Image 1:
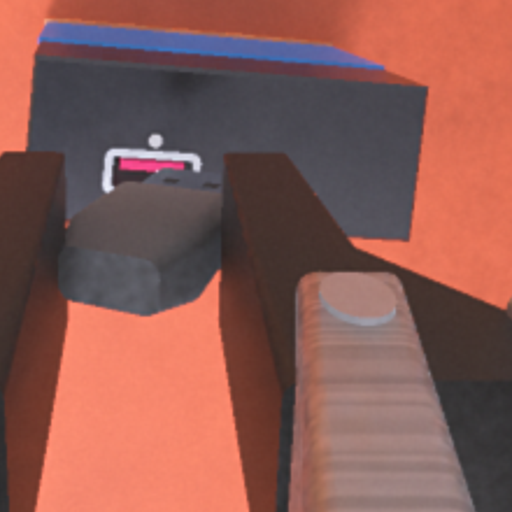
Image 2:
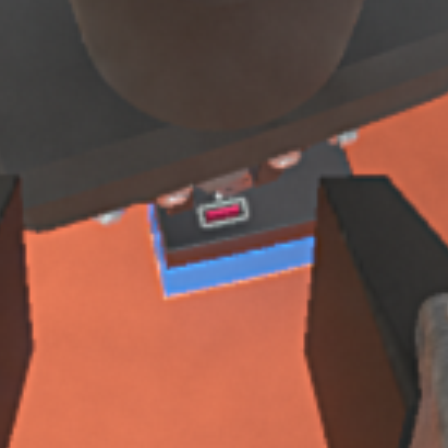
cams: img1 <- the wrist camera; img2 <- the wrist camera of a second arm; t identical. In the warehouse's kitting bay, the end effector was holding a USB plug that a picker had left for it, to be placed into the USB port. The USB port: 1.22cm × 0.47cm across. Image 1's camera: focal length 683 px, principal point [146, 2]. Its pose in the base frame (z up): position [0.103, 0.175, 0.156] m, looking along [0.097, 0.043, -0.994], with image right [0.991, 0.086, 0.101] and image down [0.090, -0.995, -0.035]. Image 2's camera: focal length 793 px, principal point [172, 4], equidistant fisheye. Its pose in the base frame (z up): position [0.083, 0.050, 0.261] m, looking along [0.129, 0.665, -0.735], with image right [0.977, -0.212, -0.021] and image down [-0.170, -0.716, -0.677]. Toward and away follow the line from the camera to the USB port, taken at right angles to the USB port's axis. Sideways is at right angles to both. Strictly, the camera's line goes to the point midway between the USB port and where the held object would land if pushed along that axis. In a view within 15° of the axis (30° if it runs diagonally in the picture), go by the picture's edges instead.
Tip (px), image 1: [204, 187]
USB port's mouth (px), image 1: [152, 173]
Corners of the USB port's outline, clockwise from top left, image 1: [113, 155], [193, 161], [190, 191], [110, 186]
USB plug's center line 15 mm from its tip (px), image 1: [164, 226]
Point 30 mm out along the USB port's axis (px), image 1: [179, 263]
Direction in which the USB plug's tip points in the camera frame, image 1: [0.38, -0.03, 0.93]
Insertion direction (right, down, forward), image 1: [-0.09, -0.07, 0.99]
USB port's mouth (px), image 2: [223, 212]
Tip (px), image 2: [242, 182]
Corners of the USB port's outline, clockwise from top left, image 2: [201, 209], [241, 201], [245, 215], [205, 224]
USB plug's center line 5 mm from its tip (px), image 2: [235, 178]
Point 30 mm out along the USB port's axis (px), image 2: [230, 169]
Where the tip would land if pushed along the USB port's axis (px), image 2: [239, 200]
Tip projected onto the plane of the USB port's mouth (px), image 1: [189, 159]
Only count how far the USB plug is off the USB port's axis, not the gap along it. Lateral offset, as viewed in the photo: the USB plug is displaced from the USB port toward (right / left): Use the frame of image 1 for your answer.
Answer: Right
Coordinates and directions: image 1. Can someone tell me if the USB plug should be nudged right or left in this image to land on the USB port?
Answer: It should be nudged left.
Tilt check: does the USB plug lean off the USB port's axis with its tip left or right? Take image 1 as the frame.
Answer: Right
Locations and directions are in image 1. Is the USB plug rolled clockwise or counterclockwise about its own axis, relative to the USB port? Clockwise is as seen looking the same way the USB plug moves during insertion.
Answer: Counterclockwise
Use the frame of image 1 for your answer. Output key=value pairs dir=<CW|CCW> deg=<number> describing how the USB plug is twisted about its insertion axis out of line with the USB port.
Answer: dir=CCW deg=5.6
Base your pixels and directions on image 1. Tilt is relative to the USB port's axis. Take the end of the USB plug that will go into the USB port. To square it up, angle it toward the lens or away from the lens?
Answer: Toward the lens
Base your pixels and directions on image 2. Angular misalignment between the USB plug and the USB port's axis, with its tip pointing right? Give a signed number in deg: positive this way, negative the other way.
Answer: 24.6
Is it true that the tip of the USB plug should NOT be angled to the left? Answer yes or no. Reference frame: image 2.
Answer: no
